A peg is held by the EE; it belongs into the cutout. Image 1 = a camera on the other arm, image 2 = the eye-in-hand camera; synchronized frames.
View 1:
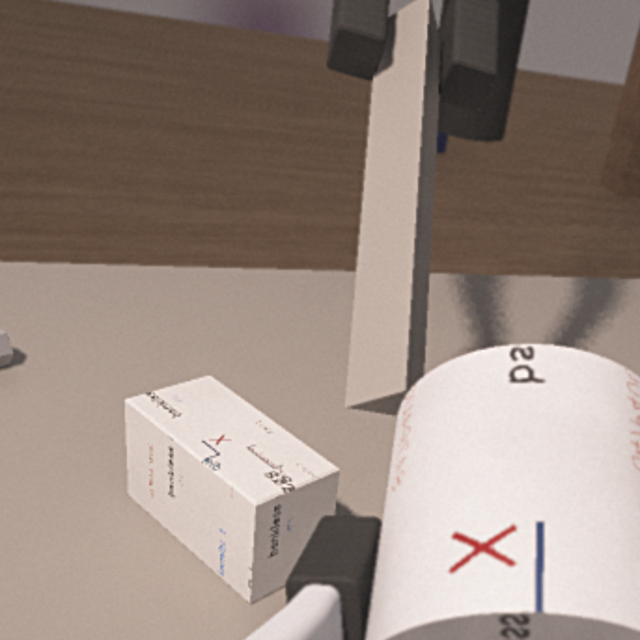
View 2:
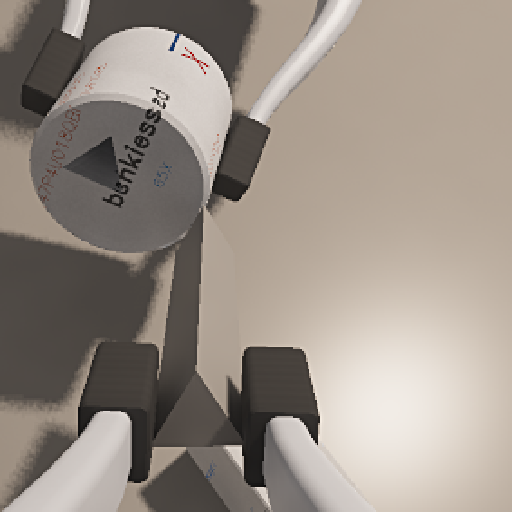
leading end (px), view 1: [390, 406]
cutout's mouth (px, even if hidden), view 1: [565, 426]
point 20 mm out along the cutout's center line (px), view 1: [564, 346]
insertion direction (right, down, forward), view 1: [-0.03, 0.79, -0.61]
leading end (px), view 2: [204, 237]
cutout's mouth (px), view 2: [98, 166]
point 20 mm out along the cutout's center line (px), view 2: [78, 206]
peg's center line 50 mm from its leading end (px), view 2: [201, 312]
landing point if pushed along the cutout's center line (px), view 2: [207, 224]
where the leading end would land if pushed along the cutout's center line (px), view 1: [386, 432]
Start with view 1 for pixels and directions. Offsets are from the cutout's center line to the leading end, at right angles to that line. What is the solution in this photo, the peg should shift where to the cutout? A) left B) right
B
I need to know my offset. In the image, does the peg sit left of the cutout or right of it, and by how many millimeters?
Left of it, 32.4 mm
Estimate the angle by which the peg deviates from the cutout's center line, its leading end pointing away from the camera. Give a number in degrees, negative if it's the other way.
18
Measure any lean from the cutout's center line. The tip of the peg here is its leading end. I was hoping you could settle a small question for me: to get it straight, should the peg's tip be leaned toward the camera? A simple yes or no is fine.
Yes
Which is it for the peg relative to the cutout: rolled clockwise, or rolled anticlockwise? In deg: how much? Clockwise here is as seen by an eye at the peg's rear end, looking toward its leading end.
anticlockwise, 25°
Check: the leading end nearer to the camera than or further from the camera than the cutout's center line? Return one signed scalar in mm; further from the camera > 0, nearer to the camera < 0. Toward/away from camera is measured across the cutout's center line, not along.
5.5
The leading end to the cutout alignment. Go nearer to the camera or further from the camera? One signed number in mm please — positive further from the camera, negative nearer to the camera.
-5.5
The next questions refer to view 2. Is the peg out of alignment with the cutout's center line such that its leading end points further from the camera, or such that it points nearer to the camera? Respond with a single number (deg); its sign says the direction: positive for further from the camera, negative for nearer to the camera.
18
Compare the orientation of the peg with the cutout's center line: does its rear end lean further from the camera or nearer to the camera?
nearer
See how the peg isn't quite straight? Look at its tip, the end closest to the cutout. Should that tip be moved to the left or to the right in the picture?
Right
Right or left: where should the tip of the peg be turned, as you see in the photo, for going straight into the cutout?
right
